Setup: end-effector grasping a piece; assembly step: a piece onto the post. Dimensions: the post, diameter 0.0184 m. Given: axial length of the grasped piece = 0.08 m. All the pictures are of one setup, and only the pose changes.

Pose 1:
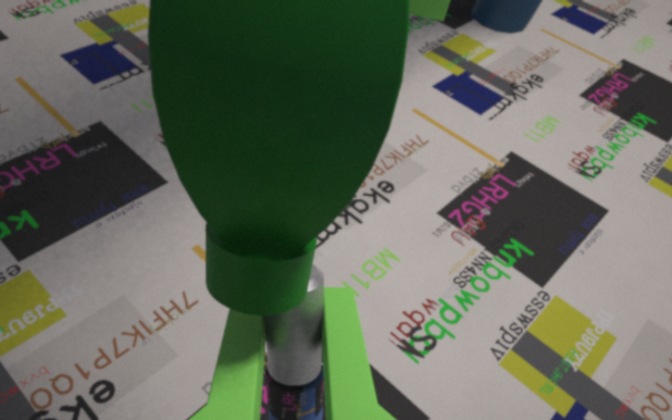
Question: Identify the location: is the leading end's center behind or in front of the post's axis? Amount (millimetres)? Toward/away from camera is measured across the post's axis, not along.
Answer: In front, 12.3 mm
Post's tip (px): [292, 270]

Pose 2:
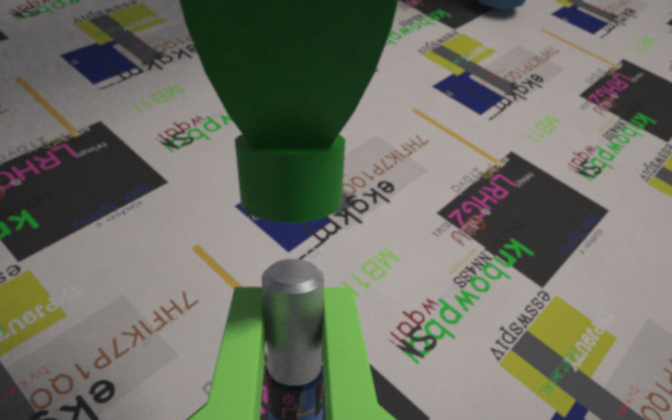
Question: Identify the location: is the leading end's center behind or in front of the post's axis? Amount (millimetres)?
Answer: 0.0 mm
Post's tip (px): [292, 270]

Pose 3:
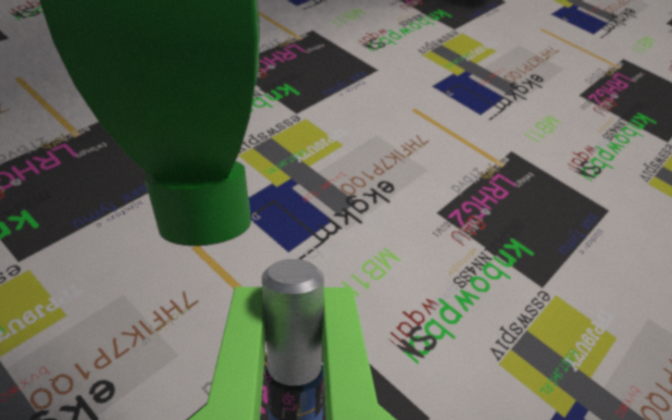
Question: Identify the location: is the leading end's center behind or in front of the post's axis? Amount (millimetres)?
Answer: Behind, 10.6 mm
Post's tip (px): [292, 270]

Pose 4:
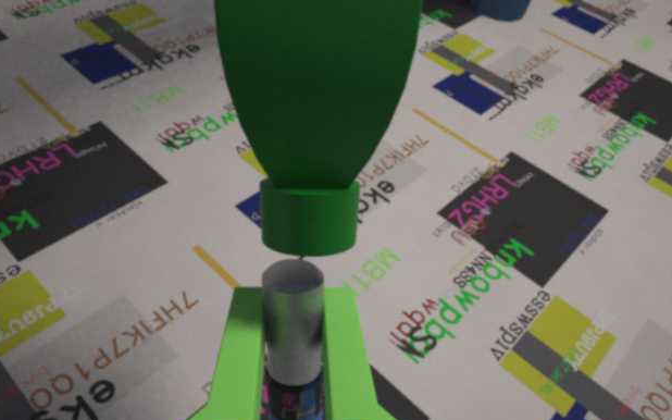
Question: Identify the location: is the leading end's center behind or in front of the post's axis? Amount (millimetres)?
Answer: Behind, 0.8 mm
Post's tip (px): [292, 270]

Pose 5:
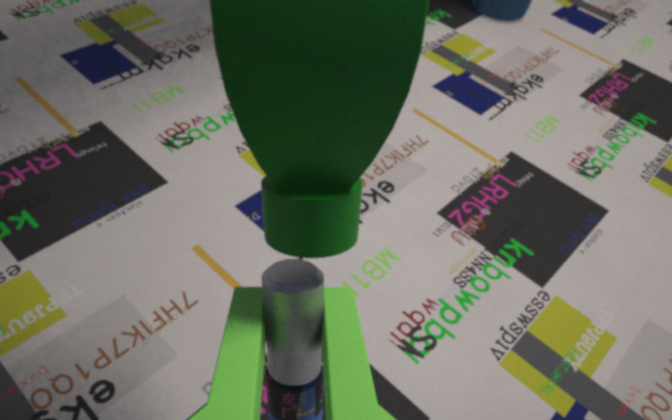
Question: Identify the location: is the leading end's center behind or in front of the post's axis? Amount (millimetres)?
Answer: Behind, 2.3 mm
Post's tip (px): [292, 270]
